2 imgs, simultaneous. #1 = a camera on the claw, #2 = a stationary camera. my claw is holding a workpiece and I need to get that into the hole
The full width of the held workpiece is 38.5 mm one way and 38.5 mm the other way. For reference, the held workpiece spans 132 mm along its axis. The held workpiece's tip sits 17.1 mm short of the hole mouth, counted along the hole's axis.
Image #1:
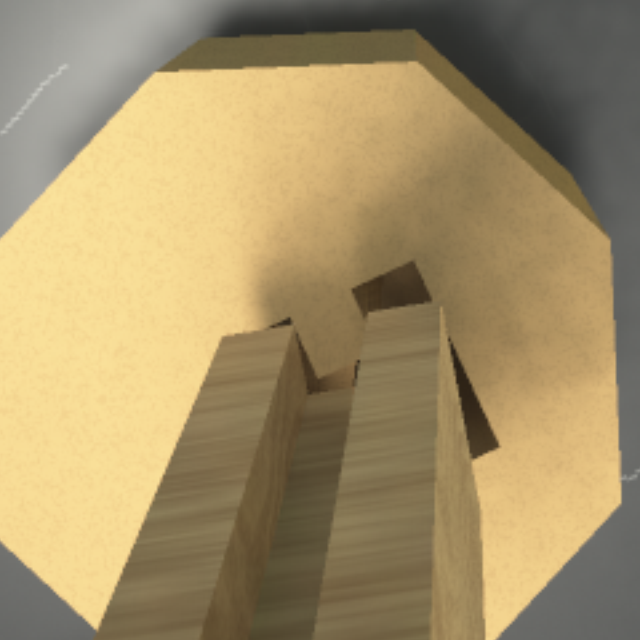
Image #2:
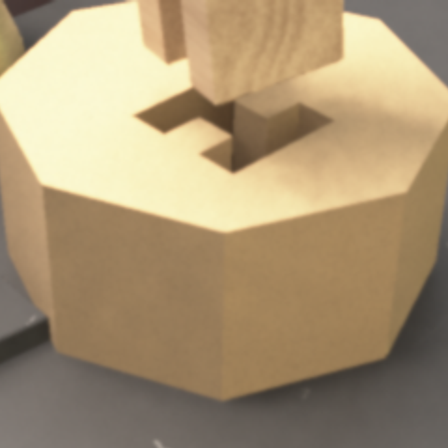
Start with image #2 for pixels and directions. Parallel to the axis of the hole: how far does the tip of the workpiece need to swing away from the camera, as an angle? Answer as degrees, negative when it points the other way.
+1
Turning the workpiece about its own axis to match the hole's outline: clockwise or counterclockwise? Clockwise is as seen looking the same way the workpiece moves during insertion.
counterclockwise
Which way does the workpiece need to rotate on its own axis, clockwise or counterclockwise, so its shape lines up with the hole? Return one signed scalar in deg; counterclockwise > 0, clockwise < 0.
+14
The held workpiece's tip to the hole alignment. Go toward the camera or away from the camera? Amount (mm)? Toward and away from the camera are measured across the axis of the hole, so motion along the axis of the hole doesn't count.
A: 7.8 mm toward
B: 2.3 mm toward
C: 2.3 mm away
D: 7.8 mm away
B
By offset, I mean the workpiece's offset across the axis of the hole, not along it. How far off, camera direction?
2.3 mm too far from the camera.
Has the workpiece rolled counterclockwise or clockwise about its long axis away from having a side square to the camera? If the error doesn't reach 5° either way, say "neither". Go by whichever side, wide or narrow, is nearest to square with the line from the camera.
counterclockwise
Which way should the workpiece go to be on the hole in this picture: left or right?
left
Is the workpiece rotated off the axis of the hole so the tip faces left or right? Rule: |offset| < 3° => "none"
right
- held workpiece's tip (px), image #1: (352, 420)
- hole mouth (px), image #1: (363, 396)
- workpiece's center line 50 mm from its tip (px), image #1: (321, 609)
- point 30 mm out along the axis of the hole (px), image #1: (358, 470)
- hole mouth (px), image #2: (233, 118)
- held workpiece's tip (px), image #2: (242, 55)
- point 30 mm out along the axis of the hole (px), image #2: (235, 13)
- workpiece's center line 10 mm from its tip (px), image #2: (239, 20)
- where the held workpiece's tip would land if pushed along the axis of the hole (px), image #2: (241, 113)
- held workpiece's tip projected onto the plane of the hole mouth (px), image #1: (355, 382)
